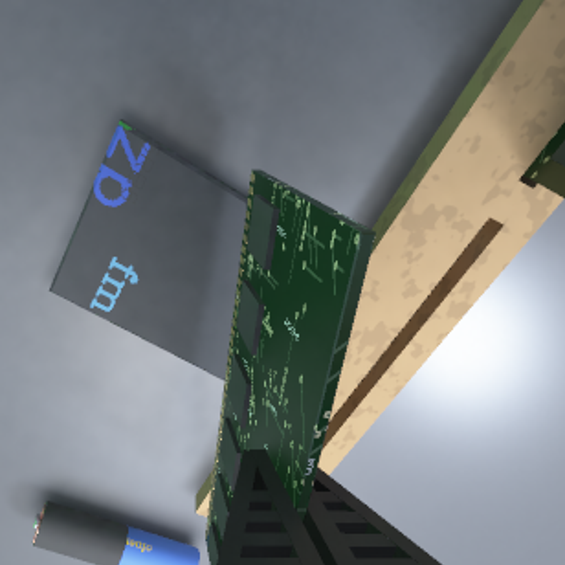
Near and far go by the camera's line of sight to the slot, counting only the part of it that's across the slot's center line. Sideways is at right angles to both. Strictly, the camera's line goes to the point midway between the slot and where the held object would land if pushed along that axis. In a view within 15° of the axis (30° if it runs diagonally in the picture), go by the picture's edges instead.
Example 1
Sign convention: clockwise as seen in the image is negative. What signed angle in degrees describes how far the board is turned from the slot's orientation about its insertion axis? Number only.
21.1

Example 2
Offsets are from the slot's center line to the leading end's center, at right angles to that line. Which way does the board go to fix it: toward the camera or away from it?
Away from the camera, 18.2 mm.

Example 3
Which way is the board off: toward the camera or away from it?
Toward the camera, 18.2 mm.

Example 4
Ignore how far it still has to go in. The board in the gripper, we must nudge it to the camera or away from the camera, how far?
Away from the camera, 18.2 mm.

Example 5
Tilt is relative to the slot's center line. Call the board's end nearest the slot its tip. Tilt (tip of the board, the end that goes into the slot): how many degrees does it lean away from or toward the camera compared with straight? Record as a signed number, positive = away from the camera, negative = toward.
4.1°

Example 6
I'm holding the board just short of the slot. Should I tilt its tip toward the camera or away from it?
Toward the camera.

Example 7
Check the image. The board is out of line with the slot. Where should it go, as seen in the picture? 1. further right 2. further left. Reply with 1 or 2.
1

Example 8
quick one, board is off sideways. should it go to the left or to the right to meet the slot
to the right

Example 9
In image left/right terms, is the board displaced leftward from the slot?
Yes

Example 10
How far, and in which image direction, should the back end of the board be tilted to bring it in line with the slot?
7.3° to the left
